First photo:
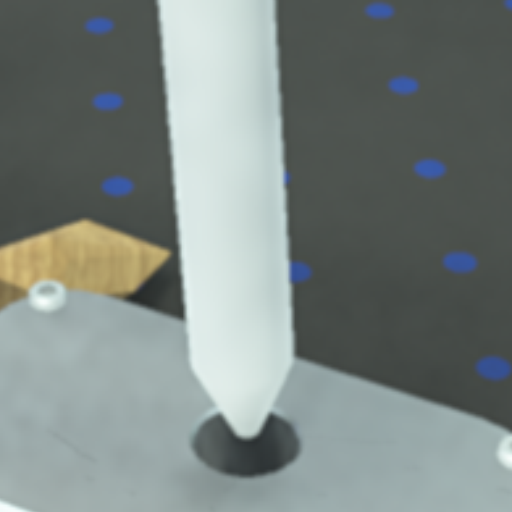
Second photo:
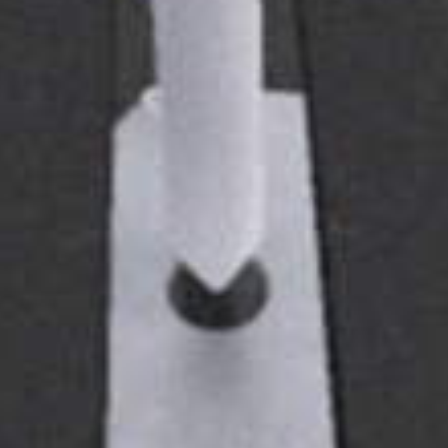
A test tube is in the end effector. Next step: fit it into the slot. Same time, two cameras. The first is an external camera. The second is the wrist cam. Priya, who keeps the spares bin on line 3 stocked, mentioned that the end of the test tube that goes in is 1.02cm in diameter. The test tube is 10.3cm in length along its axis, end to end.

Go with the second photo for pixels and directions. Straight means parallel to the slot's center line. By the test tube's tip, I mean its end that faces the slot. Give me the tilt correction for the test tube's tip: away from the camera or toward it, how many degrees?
Toward the camera, 4.0°

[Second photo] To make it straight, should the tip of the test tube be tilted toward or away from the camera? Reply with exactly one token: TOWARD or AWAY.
TOWARD
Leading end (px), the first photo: (247, 429)
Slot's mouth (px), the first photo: (246, 438)
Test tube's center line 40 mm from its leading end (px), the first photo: (223, 93)
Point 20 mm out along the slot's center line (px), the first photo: (248, 283)
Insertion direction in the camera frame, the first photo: [0.02, 0.81, 0.58]
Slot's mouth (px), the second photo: (218, 286)
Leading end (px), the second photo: (216, 279)
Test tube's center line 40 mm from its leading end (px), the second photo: (207, 30)
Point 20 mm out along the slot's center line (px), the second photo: (214, 159)
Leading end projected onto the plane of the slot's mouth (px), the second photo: (216, 286)
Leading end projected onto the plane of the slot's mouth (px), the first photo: (247, 437)
